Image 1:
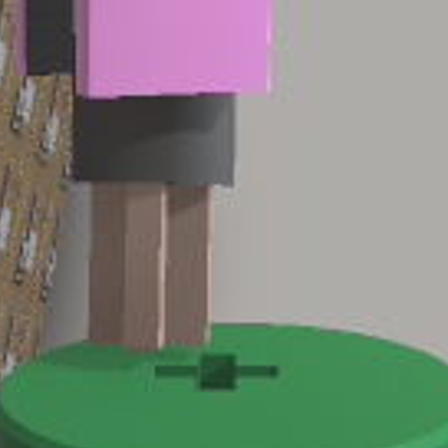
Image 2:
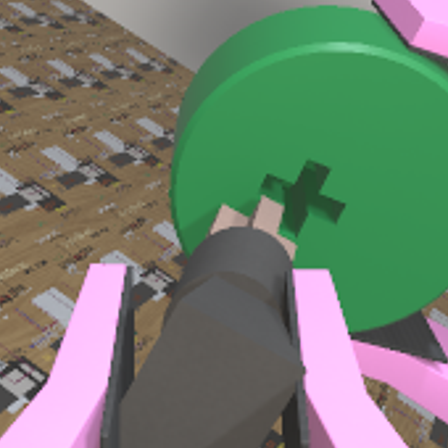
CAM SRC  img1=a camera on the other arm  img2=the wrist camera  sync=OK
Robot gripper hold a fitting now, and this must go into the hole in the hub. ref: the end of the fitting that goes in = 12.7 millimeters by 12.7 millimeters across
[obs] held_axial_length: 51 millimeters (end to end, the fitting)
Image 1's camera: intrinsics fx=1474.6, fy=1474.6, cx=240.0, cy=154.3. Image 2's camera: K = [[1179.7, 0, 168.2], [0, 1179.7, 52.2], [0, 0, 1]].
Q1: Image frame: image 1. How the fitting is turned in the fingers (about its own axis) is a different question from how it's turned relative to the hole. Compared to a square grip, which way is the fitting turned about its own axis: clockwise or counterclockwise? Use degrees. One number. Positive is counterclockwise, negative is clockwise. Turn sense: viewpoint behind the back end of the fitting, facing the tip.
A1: -26
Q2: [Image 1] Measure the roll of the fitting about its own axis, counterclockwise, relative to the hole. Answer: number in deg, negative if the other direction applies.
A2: -4
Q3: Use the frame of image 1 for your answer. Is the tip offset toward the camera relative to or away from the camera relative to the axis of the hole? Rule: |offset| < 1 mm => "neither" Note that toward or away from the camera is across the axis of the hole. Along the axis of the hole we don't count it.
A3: away
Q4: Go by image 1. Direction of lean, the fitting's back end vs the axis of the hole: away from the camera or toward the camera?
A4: away
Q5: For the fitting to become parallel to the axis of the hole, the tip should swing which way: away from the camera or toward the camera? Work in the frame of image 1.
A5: away
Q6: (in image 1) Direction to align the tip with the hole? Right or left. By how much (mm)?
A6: 7.1 mm right
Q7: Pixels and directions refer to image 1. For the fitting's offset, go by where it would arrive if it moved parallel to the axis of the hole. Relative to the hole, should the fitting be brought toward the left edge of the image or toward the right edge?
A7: It should be brought toward the right edge.
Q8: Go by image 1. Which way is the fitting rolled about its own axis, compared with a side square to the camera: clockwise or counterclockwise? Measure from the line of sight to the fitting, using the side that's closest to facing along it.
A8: clockwise
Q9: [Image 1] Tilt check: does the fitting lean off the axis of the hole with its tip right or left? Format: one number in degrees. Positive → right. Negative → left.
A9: -1
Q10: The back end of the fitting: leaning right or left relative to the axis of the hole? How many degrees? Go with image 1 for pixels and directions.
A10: 1° right
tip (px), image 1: (149,344)
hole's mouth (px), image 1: (216,371)
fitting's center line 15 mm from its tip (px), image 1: (152,204)
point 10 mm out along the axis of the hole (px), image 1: (215,277)
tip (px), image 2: (254,233)
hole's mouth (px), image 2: (301,199)
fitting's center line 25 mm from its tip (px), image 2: (229,309)
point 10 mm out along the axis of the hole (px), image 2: (305,231)
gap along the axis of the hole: 1.6 mm
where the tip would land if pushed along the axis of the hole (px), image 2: (254,227)
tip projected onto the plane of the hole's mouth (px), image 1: (149,358)
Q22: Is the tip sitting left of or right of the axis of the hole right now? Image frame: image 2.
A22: left
